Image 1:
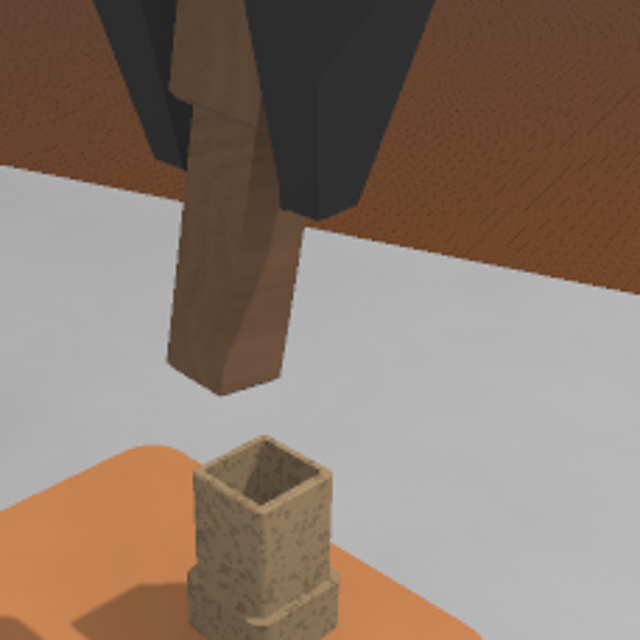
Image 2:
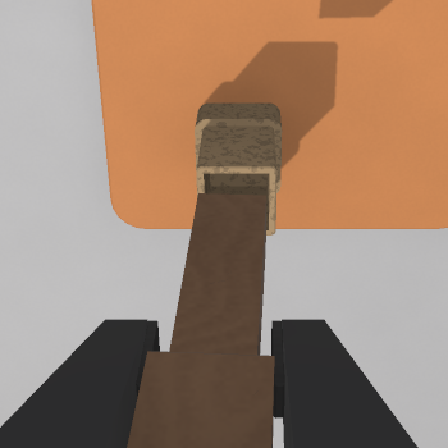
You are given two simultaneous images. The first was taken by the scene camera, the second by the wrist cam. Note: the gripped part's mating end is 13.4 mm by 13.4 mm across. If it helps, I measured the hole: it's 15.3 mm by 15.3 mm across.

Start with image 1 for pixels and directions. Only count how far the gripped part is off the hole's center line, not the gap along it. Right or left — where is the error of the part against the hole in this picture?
Left
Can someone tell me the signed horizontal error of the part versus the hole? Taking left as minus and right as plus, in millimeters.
-7 mm
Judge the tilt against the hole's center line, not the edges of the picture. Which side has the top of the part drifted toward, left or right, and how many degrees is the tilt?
Right, 8°
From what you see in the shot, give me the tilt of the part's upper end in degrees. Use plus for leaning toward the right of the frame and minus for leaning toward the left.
8°
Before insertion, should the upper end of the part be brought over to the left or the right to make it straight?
left
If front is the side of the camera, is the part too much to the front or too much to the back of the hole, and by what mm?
Too much to the front, 6 mm.
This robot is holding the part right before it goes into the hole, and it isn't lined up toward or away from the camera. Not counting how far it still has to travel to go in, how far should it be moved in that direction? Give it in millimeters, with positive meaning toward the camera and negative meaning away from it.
-6 mm
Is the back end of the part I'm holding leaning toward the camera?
No.
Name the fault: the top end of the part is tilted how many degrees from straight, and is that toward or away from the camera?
4 degrees away from the camera
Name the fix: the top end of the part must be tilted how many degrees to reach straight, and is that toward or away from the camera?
4 degrees toward the camera
